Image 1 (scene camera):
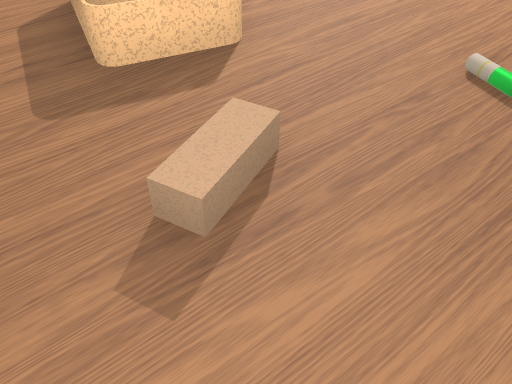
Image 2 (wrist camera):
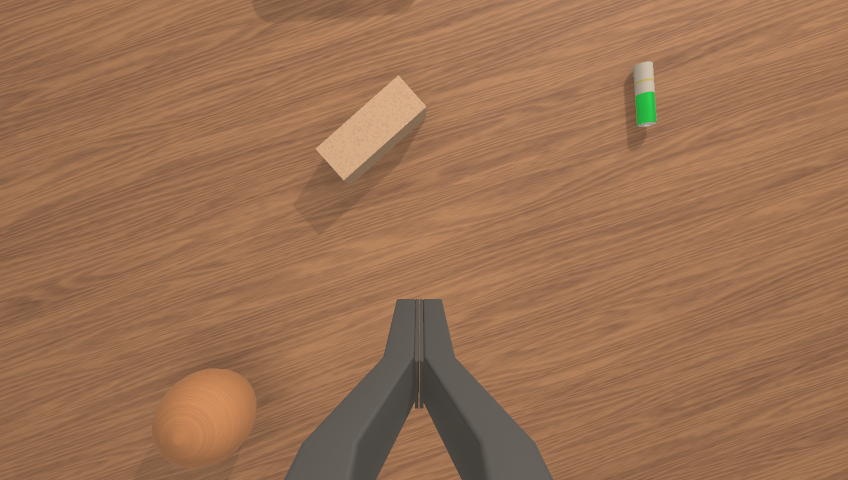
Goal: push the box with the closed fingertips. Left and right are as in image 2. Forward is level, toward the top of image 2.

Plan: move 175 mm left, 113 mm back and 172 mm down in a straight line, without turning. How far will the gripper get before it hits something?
About 204 mm
